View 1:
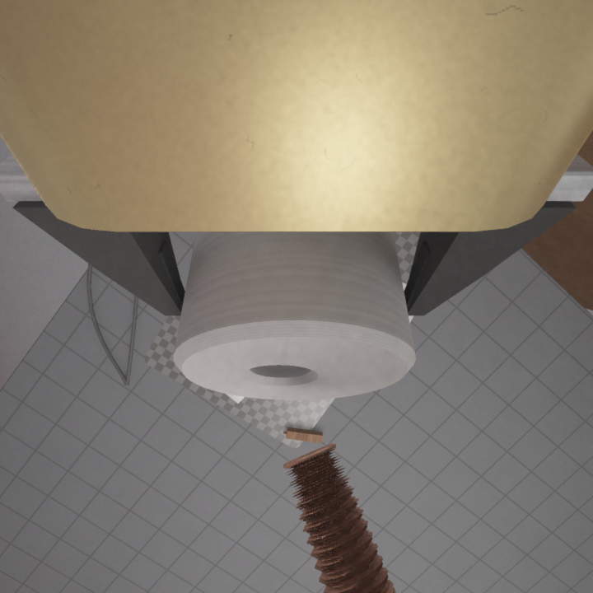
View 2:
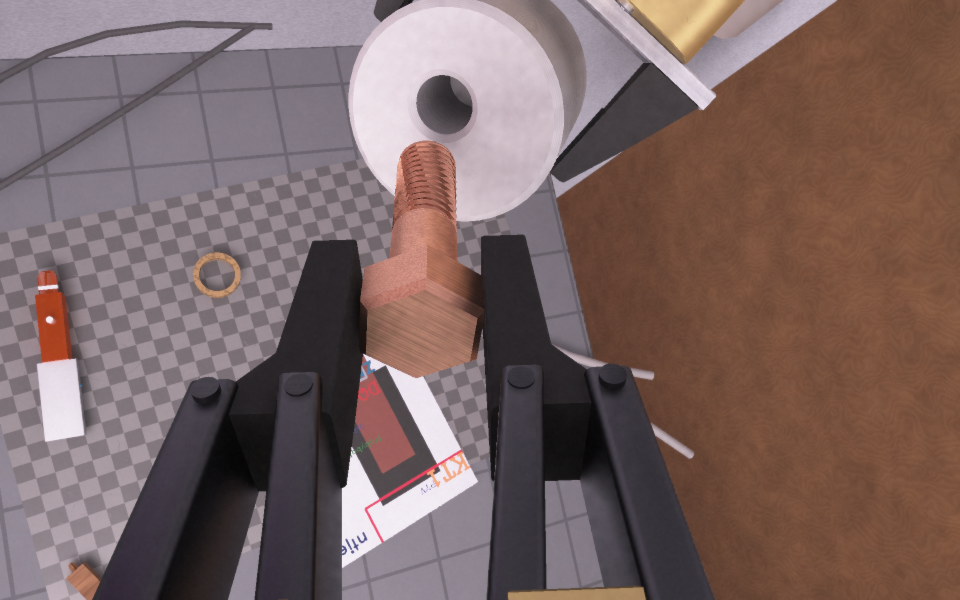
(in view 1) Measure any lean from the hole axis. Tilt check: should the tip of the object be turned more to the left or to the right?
right

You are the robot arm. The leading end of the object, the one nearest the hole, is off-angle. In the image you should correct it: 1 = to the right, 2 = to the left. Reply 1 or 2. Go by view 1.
1

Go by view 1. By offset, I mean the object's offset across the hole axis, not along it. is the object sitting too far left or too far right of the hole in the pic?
too far right

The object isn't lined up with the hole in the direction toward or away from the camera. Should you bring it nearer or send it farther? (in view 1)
Nearer
